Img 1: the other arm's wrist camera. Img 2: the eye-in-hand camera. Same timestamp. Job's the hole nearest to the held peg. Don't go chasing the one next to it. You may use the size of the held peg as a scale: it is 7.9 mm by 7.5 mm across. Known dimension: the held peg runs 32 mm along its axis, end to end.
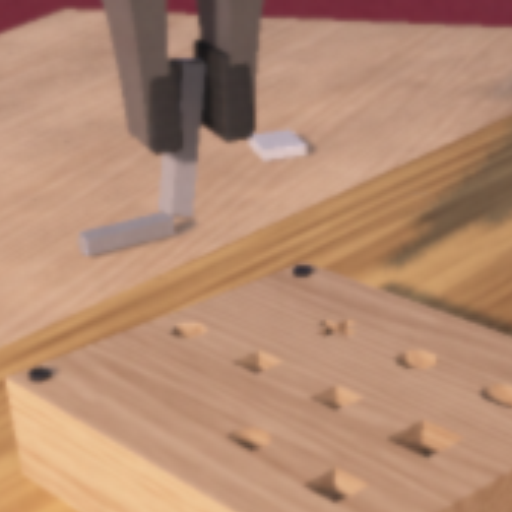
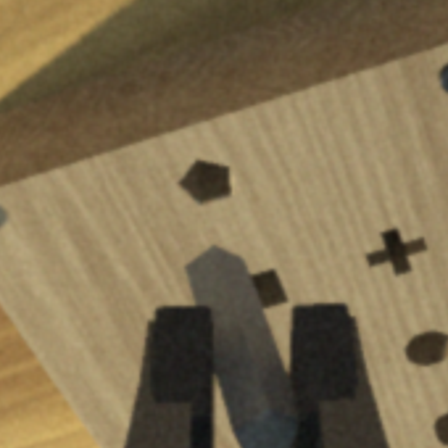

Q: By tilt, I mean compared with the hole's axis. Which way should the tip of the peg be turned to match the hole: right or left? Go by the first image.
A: Right
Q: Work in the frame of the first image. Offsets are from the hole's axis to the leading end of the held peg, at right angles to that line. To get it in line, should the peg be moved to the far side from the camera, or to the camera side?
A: To the camera side, 5 mm.
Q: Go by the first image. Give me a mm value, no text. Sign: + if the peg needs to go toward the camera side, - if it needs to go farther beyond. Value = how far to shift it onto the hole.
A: 5
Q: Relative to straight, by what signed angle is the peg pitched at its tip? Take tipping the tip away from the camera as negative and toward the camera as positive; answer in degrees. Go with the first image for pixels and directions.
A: +8°
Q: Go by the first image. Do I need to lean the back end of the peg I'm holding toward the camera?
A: Yes.
